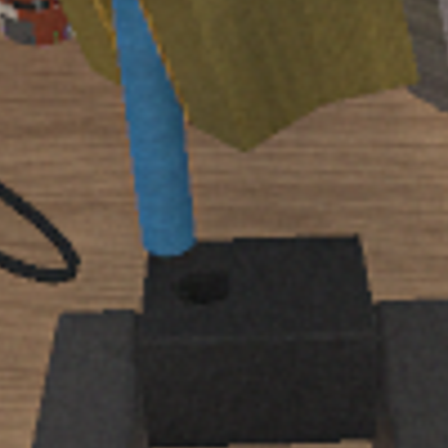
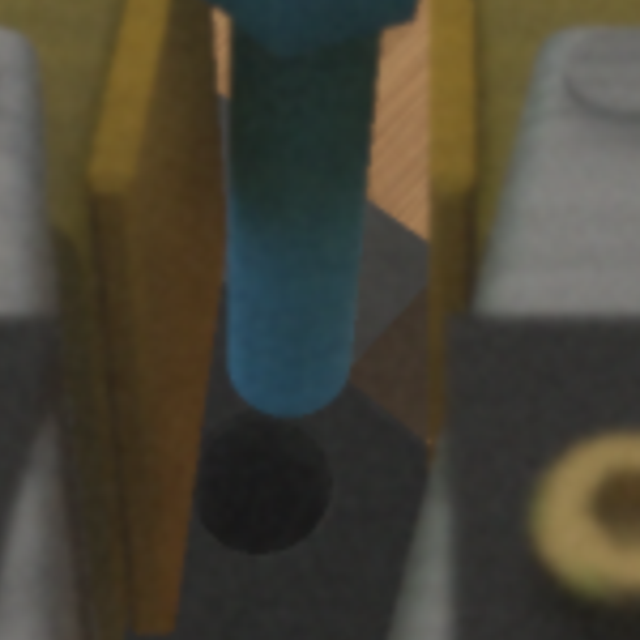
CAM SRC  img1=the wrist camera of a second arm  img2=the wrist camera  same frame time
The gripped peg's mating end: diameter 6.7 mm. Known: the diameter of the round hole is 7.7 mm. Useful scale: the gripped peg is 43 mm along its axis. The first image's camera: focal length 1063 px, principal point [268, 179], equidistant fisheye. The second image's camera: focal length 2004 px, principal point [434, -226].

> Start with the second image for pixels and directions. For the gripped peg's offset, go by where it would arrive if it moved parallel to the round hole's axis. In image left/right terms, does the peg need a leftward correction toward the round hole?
Yes
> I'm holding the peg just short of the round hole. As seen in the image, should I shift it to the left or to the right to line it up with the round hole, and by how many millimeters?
To the left, 2.0 mm
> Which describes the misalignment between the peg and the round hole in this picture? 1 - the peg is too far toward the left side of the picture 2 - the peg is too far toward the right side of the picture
2
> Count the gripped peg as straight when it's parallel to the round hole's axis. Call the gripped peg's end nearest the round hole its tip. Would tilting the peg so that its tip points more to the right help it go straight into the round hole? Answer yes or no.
yes
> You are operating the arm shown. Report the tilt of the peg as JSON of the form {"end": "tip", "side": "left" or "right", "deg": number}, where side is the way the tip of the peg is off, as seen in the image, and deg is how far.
{"end": "tip", "side": "left", "deg": 3}
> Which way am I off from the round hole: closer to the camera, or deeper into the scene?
Deeper into the scene.
